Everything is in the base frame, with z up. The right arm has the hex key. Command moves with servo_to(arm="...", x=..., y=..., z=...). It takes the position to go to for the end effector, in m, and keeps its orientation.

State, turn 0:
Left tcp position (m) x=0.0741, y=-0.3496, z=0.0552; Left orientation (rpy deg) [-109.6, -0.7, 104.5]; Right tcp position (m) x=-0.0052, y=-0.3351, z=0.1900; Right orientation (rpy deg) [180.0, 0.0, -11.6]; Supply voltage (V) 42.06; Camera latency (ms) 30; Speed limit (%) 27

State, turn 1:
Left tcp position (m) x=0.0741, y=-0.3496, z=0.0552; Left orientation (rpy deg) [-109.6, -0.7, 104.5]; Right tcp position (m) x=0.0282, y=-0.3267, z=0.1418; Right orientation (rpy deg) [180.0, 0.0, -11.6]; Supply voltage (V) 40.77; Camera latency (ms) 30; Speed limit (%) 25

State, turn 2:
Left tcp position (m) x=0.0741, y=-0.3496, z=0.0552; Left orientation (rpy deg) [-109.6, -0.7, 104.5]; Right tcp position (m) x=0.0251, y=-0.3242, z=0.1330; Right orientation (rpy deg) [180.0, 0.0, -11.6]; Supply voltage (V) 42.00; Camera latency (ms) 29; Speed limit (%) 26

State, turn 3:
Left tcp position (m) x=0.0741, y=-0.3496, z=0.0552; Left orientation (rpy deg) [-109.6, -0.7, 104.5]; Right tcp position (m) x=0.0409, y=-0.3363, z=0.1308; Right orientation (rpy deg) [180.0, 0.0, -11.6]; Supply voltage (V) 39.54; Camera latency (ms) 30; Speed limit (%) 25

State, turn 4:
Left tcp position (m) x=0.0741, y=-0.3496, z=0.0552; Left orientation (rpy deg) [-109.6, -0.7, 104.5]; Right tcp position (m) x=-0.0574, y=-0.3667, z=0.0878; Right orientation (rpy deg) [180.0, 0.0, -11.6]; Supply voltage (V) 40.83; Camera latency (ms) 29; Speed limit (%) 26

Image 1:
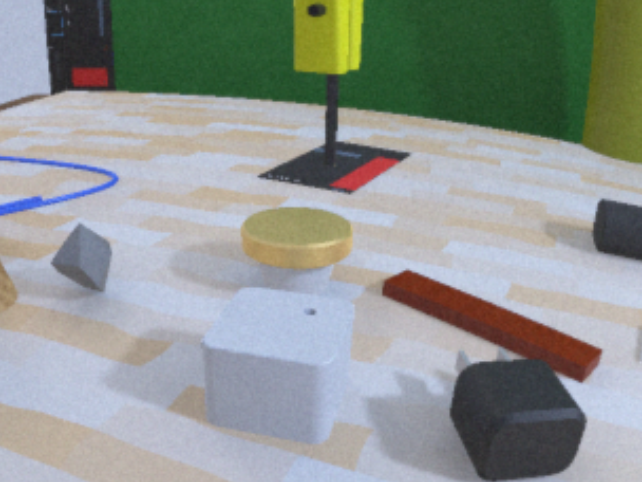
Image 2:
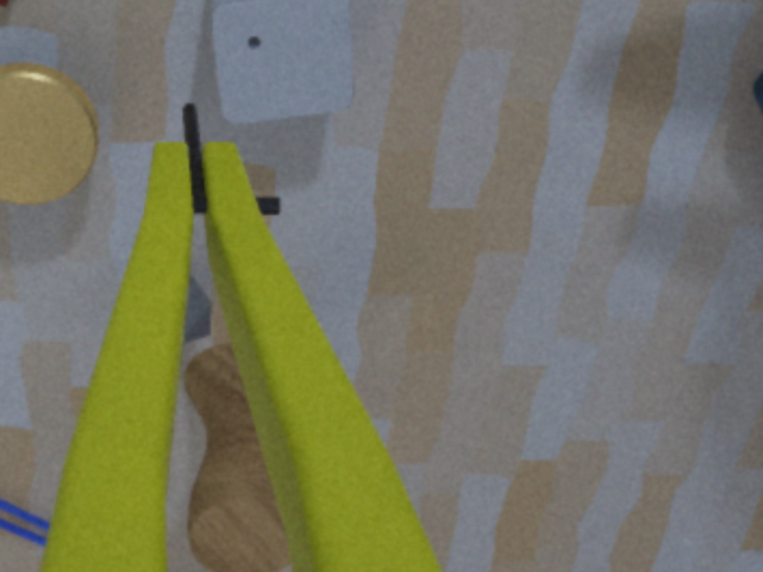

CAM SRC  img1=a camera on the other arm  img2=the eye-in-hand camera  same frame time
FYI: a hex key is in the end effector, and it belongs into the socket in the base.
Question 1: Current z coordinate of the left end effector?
0.0552 m
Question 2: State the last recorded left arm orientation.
[-109.6, -0.7, 104.5]
